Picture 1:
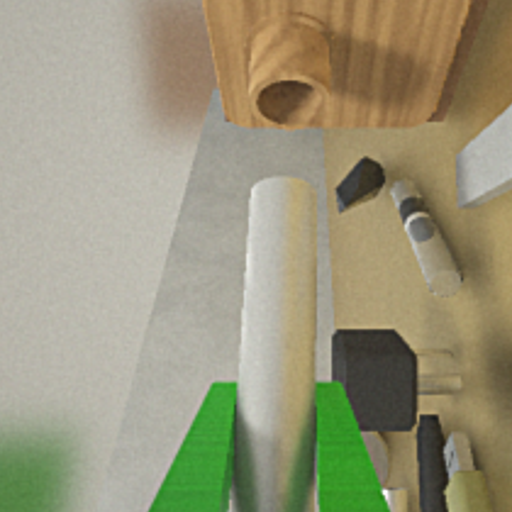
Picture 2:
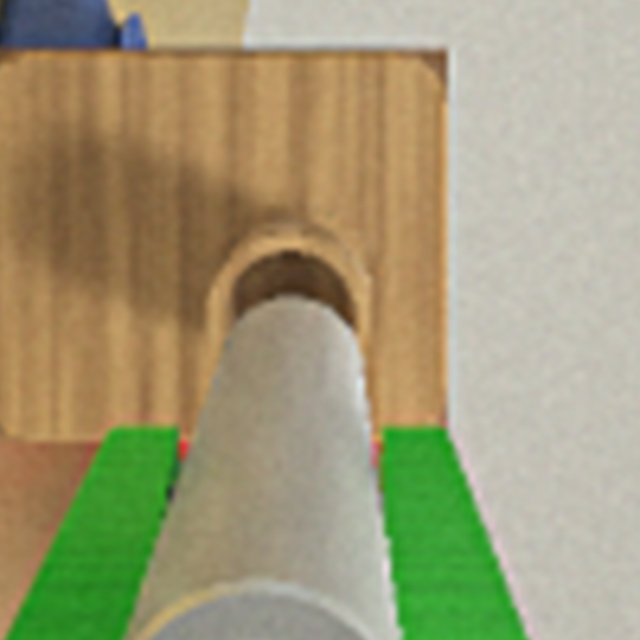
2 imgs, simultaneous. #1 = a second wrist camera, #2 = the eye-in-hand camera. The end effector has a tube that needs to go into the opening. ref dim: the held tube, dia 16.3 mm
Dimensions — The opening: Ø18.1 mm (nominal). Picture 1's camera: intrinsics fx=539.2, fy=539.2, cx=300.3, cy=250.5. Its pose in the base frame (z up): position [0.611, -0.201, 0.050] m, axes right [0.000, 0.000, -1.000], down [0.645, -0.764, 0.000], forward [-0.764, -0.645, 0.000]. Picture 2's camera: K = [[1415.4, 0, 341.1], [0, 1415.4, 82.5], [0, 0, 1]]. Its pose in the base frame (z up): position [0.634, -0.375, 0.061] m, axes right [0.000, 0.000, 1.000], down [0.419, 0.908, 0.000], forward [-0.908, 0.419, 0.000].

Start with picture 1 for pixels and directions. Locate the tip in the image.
[283, 194]
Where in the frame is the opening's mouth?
[289, 103]
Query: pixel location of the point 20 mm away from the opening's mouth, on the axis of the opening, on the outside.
[289, 165]
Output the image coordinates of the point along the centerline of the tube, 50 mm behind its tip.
[276, 401]
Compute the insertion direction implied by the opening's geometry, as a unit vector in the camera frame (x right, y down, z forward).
[0.00, -0.90, 0.43]
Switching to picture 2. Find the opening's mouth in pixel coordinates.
[289, 316]
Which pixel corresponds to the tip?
[290, 368]
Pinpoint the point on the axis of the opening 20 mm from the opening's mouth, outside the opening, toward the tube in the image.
[283, 345]
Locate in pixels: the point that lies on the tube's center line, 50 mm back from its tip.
[277, 503]
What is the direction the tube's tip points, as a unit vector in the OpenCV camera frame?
[-0.02, -0.01, 1.00]
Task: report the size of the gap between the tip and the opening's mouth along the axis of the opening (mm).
29.4 mm
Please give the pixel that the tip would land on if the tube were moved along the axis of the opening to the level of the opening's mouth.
[298, 322]
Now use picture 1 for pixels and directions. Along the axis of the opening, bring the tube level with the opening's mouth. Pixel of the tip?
[285, 101]
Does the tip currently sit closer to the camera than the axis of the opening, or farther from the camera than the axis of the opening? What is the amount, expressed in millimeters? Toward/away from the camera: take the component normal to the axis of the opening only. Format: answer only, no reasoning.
Closer, 0.8 mm
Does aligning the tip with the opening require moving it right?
Yes
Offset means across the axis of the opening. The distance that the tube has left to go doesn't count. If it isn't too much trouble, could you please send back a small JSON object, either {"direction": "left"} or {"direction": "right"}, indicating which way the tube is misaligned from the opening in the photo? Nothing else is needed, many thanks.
{"direction": "left"}
